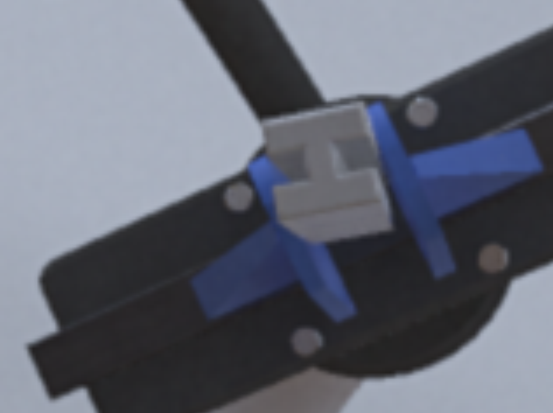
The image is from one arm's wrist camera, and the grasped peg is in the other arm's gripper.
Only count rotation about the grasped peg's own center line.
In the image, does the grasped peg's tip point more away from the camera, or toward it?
toward
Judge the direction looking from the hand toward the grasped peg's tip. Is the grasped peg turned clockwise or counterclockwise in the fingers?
counterclockwise
